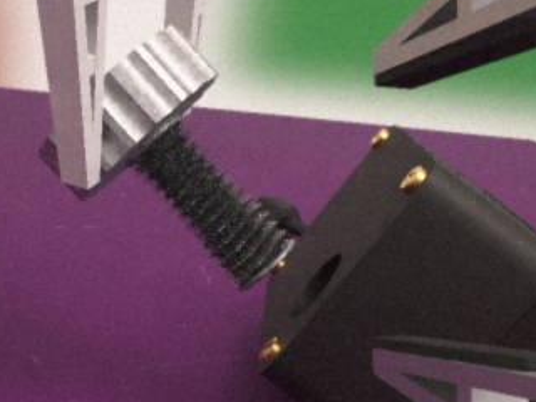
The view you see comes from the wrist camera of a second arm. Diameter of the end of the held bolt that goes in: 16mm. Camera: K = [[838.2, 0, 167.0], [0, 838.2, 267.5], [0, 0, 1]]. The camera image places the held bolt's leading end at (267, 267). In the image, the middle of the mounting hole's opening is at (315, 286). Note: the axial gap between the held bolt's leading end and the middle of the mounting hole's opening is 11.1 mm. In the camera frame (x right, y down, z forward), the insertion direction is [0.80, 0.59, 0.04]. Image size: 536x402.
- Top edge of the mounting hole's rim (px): (340, 253)
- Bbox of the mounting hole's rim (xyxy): [290, 253, 341, 319]
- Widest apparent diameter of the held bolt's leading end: 69 px
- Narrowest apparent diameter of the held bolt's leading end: 10 px
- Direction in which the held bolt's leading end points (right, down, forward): [0.68, 0.73, 0.06]
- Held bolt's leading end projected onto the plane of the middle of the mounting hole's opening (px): (310, 299)
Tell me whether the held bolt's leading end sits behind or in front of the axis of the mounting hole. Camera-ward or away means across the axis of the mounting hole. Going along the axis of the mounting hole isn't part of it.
In front
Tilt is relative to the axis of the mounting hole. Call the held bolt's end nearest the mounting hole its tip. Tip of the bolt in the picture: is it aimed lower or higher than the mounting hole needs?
lower
